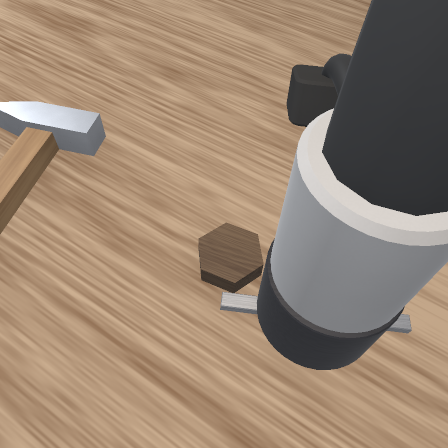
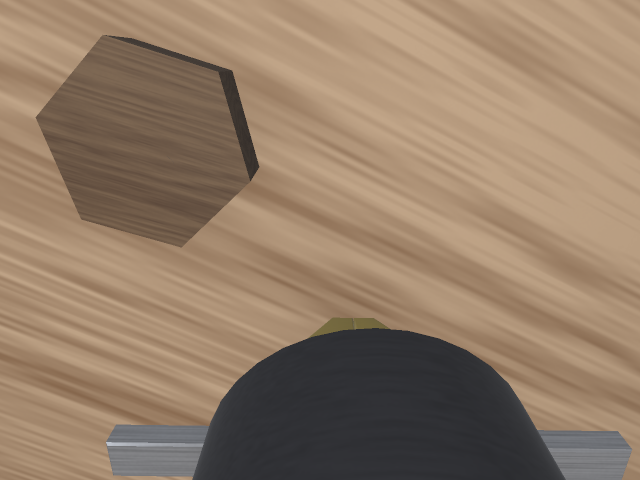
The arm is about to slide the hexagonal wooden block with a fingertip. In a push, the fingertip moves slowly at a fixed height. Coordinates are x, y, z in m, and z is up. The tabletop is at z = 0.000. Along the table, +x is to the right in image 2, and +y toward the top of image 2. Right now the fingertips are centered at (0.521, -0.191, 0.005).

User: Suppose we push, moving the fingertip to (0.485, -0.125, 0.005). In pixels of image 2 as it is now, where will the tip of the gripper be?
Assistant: (228, 120)

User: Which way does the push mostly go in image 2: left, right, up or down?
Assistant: up

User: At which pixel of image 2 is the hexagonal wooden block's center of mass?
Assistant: (157, 144)

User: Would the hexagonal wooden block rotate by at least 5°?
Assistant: Yes.
